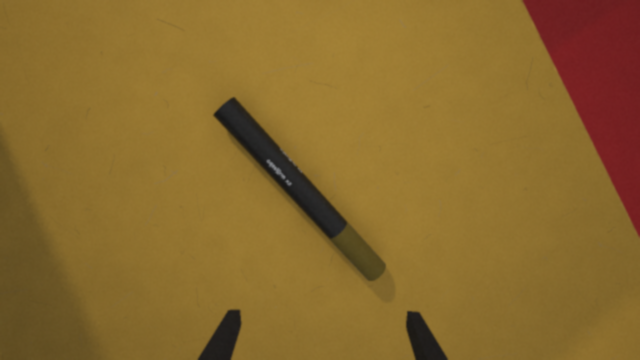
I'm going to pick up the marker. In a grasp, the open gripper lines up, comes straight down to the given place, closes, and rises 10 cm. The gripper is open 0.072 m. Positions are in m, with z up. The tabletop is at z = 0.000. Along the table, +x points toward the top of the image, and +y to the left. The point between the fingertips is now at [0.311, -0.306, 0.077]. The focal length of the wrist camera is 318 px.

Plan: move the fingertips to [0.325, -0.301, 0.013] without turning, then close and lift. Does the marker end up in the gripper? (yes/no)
no

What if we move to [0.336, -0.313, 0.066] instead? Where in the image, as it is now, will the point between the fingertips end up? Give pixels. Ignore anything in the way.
[340, 253]

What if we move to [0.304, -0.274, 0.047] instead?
[262, 288]
